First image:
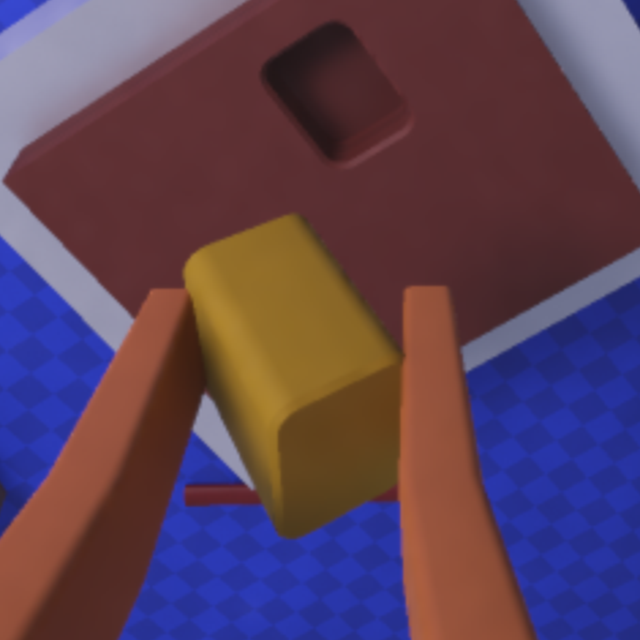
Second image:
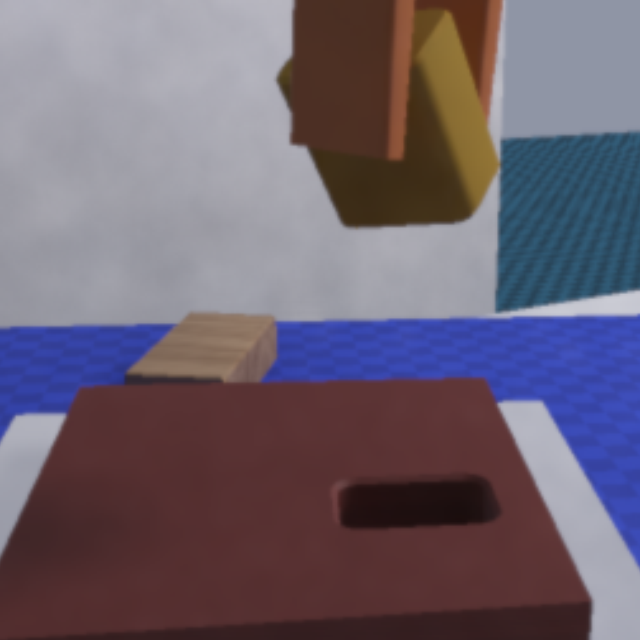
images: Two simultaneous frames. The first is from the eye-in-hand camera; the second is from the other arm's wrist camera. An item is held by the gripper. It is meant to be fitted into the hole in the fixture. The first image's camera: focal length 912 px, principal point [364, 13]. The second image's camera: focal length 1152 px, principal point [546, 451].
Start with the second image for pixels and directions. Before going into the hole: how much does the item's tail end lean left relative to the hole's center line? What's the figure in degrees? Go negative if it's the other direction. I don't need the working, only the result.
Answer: 19

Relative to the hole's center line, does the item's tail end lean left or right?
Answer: left

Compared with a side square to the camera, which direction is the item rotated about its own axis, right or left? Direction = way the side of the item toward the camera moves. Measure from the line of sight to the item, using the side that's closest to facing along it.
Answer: left

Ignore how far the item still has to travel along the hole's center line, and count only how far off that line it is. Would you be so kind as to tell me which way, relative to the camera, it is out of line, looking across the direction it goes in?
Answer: Away from the camera

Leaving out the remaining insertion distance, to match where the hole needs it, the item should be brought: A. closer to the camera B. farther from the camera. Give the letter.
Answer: A

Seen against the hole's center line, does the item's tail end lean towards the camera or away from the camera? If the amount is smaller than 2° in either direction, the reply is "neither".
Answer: towards

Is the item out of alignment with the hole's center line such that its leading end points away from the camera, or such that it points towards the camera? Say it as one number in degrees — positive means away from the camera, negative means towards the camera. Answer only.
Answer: 21

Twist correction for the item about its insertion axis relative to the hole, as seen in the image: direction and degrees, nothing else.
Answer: counterclockwise 31°

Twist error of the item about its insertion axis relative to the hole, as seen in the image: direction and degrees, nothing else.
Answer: clockwise 31°
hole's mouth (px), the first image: [338, 97]
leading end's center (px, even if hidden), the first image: [250, 294]
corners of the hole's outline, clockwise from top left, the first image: [256, 71], [341, 17], [418, 122], [336, 172]
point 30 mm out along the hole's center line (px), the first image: [343, 185]
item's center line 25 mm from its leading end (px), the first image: [338, 441]
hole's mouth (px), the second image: [415, 499]
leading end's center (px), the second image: [421, 196]
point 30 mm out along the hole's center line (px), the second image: [416, 324]
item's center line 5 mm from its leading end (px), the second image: [411, 170]
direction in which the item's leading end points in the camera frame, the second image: [0.25, 0.69, 0.68]
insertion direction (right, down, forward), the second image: [-0.05, 0.92, 0.38]
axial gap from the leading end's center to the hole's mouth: 47.2 mm
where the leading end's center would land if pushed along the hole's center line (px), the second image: [419, 465]
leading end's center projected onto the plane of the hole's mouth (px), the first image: [268, 127]

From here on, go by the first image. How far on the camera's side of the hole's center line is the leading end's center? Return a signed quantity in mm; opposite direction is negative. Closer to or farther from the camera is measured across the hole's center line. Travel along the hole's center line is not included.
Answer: -6.5

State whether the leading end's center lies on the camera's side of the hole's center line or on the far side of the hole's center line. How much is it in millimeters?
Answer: far side, 6.5 mm
